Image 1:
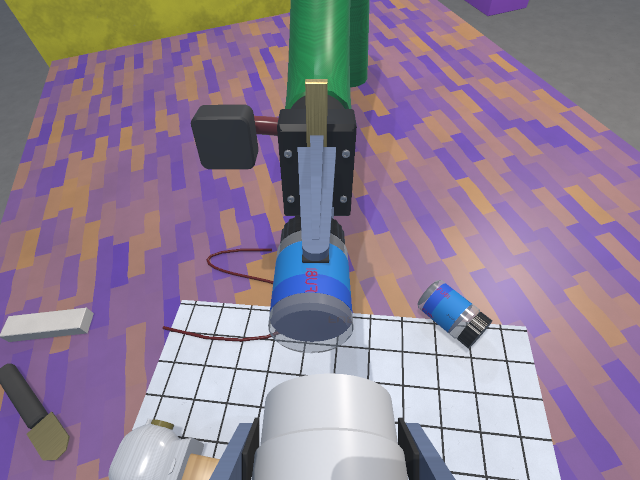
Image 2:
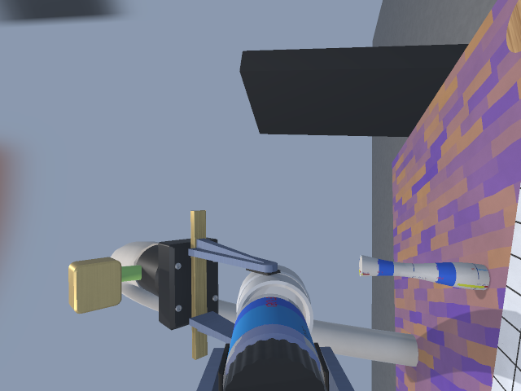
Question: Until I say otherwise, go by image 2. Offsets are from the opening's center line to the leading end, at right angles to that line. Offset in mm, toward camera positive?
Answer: 7 mm
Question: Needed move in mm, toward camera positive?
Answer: -7 mm
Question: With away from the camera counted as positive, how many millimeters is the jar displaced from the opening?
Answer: -7 mm
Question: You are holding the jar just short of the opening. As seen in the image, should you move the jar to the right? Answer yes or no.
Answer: Yes
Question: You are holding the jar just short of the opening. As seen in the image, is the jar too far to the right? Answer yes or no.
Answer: No
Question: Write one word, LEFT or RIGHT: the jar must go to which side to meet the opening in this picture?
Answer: RIGHT
